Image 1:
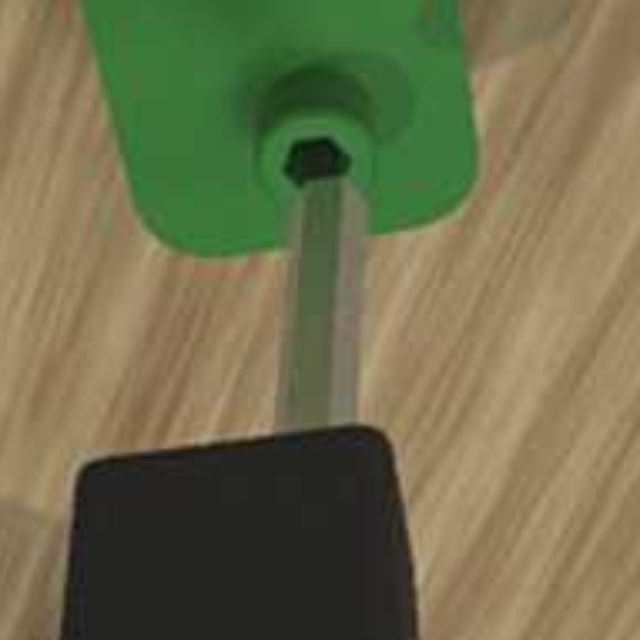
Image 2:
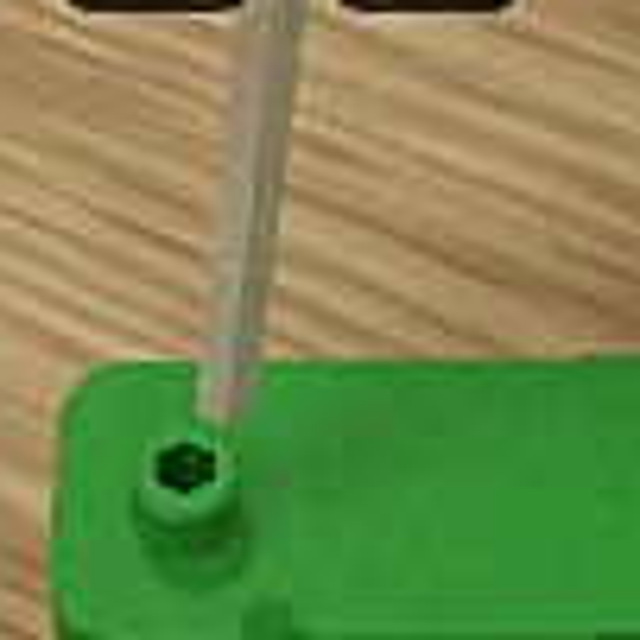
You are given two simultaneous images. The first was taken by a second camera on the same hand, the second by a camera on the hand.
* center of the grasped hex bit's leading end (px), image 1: (330, 204)
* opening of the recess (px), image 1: (317, 165)
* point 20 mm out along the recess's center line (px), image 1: (321, 340)
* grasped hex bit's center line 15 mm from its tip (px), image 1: (321, 328)
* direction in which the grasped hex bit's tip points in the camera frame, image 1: [0.06, -0.53, 0.85]
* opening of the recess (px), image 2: (185, 467)
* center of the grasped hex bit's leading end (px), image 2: (225, 403)
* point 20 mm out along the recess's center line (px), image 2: (176, 303)
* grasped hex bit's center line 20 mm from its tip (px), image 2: (246, 217)
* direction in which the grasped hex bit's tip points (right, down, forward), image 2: [-0.09, 0.76, 0.64]
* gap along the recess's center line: 9.9 mm
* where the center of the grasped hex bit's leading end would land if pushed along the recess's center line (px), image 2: (227, 481)
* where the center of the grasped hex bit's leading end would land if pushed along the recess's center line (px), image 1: (327, 122)
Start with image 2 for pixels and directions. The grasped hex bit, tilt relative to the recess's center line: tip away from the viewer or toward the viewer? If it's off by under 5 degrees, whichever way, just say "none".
none
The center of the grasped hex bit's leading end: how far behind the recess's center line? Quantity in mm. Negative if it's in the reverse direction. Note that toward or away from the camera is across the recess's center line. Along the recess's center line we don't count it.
-1.4
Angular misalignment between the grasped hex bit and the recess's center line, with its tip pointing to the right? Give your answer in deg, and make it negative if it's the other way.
-5
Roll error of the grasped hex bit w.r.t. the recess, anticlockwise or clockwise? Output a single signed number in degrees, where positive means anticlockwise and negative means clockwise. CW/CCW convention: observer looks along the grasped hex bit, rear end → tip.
-1
